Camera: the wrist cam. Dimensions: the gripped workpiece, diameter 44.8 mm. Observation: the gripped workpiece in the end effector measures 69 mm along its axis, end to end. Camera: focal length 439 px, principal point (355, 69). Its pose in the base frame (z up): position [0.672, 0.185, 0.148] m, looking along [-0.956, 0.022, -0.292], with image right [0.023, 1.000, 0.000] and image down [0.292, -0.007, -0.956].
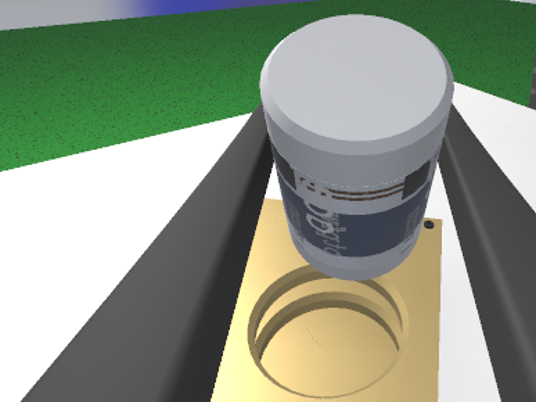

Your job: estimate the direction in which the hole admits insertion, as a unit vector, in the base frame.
[0.00, 0.00, -1.00]

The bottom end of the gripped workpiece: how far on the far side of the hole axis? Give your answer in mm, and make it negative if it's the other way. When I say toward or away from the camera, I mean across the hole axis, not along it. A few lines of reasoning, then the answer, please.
Lower end at (354, 214), hole at (329, 318)
Gap along the axis ≈ 26.8 mm
Pushed straight in, it lands at (354, 278)
Its miss has a component of 38.5 px away from the camera
Scale that way ≈ 2.33 px/mm
Offset = 38.5 / 2.33 = 16.5 mm
Final answer: +16.5

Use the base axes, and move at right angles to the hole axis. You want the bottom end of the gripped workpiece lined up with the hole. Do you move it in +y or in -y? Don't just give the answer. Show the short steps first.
Move right ≈ -8.8 mm, along [-0.02, 1.00, 0.00]
Move away from the camera ≈ -16.5 mm, along [-1.00, -0.02, 0.00]
y: -8.8 × 1.0 + -16.5 × -0.02 = -8.5 mm
Final answer: -y

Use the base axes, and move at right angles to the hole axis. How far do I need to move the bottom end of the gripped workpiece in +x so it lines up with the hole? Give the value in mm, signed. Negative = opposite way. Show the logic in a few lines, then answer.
Move right ≈ -8.8 mm, along [-0.02, 1.00, 0.00]
Move away from the camera ≈ -16.5 mm, along [-1.00, -0.02, 0.00]
x: -8.8 × -0.02 + -16.5 × -1.0 = 16.7 mm
Final answer: +16.7

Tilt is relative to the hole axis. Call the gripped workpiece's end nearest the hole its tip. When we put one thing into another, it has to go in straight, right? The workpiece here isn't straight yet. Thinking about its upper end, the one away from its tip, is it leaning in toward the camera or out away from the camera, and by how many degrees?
In toward the camera, 27 degrees.

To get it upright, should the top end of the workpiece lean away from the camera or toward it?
away

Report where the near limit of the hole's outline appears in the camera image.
(327, 391)

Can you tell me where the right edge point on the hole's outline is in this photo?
(402, 315)

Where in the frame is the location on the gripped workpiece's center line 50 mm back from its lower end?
(356, 120)

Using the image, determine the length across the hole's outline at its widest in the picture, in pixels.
149 px

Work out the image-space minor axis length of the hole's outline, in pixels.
124 px

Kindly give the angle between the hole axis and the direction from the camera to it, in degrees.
44 degrees

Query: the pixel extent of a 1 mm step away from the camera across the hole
2.6

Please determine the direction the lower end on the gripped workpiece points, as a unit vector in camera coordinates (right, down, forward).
[-0.01, 0.72, 0.70]
